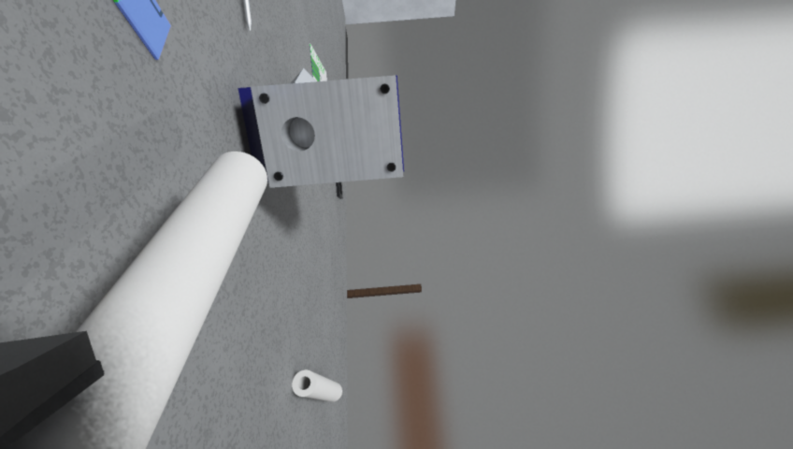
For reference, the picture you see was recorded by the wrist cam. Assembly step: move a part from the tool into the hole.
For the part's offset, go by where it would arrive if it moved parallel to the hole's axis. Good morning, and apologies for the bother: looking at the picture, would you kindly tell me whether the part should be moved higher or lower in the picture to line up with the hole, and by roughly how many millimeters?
Higher, by 6.1 mm
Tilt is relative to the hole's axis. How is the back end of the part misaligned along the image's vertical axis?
Tilted down
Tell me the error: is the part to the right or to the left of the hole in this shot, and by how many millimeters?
To the left, 0.9 millimeters
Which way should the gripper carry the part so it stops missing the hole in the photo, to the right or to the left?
It should carry it to the right.
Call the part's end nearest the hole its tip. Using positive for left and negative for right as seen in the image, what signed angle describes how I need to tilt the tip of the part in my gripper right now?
-4°
